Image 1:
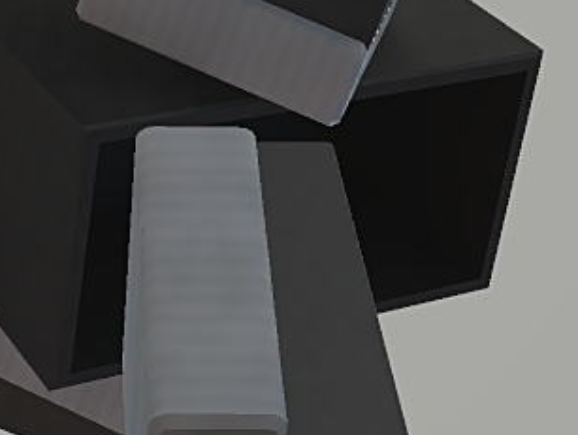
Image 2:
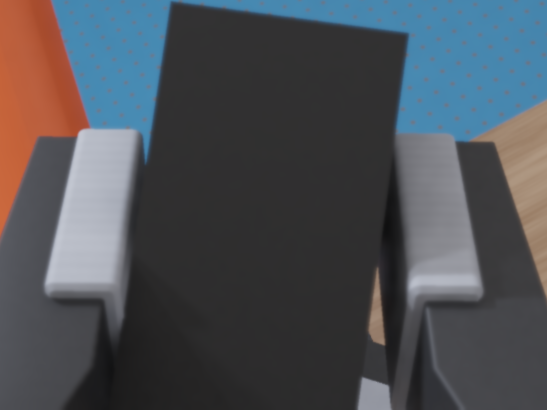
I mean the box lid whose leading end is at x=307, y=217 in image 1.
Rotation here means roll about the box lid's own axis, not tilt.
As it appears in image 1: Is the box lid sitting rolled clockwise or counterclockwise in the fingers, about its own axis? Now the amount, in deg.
7° counterclockwise
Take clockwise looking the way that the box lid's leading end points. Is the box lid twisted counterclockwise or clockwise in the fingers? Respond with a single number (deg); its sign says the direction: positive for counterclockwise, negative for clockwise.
-7
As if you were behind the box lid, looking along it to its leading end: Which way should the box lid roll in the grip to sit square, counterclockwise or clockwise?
Counterclockwise
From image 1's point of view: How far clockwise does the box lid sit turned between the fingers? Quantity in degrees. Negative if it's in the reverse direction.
-7
